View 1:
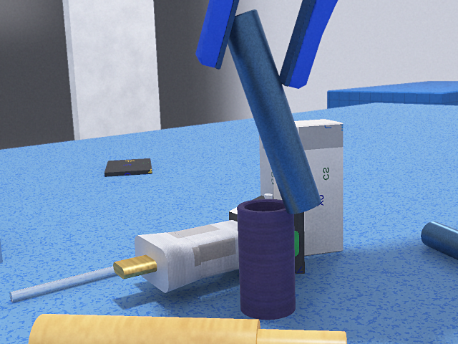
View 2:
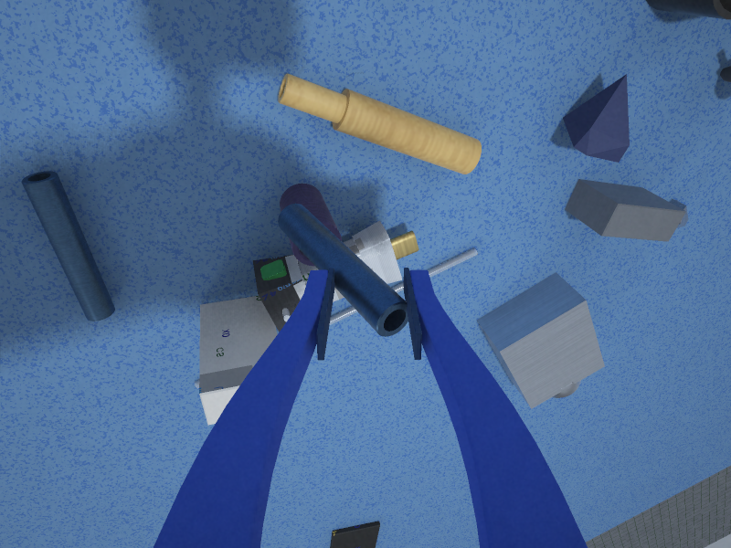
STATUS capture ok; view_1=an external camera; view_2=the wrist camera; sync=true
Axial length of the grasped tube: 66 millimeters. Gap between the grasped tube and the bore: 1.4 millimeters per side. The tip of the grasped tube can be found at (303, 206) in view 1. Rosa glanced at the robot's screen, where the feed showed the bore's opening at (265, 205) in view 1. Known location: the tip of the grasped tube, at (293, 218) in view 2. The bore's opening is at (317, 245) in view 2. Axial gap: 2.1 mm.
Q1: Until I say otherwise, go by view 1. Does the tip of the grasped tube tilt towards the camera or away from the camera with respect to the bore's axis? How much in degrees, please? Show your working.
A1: If it were straight, the grasped tube would be seen about 76° from end-on
It's seen about 73° from end-on
Its tail end leans 76 - 73 = 3° towards the camera, so its tip points away from the camera
Answer: 3° away
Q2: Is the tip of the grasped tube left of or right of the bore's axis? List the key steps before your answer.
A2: Tip at (303, 206), bore at (265, 205)
Gap along the axis ≈ 2.1 mm
Pushed straight in, it lands at (303, 212)
Its miss has a component of 38.4 px right
Scale that way ≈ 2.91 px/mm
Offset = 38.4 / 2.91 = 13.2 mm
Answer: right
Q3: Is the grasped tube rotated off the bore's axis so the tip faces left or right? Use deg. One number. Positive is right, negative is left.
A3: +18
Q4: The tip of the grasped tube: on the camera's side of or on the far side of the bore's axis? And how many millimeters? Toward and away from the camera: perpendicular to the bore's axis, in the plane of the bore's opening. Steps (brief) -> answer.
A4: View 1: tip at (303, 206), bore at (265, 205)
View 2: tip at (293, 218), bore at (317, 245)
Let g be the gap along the axis, d the offset away from view 1's camera, and s the offset to the right in view 1
s ≈ 13.2 mm
In view 1 it looks -0.5 mm out along the axis: 0.97 g + 0.25 d - 0.01 s = -0.5
In view 2 it looks -4.9 mm across the axis (right is positive): -0.58 d - 0.82 s = -4.9
Solving: g = 2.3 mm, d = -10.2 mm
Answer: 10.2 mm to the camera's side
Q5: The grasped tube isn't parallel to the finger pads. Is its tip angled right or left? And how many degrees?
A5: 33° right
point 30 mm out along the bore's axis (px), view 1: (263, 120)
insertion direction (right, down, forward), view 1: [0.04, 0.98, 0.19]
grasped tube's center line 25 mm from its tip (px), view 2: (325, 250)
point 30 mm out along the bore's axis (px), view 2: (333, 287)
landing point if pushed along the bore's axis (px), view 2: (292, 215)
